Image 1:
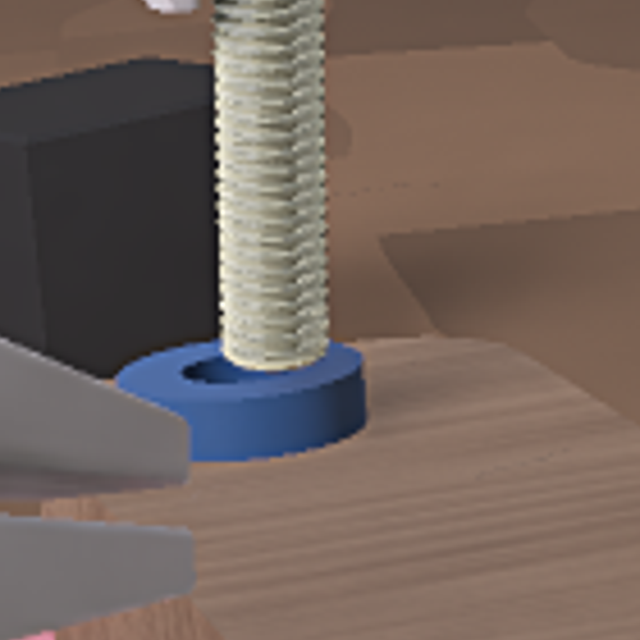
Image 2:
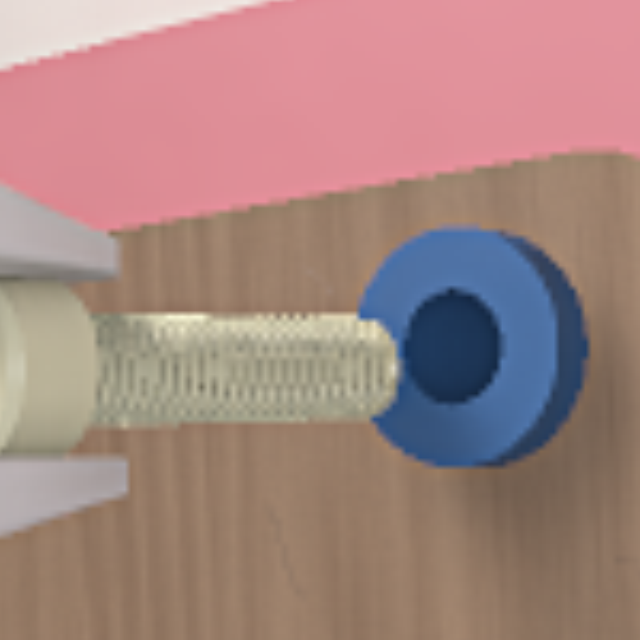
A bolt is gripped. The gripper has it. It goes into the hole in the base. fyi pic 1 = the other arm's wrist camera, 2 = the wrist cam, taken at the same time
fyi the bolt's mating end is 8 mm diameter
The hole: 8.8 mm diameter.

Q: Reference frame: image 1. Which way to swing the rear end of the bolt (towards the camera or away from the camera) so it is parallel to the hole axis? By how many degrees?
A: Away, 10°
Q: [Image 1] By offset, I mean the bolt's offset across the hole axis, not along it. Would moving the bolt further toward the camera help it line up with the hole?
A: No
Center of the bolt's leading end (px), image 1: (274, 351)
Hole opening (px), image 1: (239, 368)
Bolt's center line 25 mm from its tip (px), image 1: (268, 24)
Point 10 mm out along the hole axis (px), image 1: (228, 237)
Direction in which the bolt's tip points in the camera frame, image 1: [0.05, 0.89, 0.45]
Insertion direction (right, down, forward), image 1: [0.10, 0.95, 0.29]
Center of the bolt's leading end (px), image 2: (364, 368)
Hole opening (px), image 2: (452, 347)
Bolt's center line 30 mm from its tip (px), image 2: (56, 369)
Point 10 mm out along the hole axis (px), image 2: (381, 342)
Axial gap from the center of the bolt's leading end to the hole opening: 2.5 mm
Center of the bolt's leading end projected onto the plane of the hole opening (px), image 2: (382, 369)
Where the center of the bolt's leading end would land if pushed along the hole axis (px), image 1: (277, 384)
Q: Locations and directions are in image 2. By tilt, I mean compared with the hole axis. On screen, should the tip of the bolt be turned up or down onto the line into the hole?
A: down
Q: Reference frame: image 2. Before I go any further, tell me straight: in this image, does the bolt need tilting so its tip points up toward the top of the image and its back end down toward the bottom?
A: No
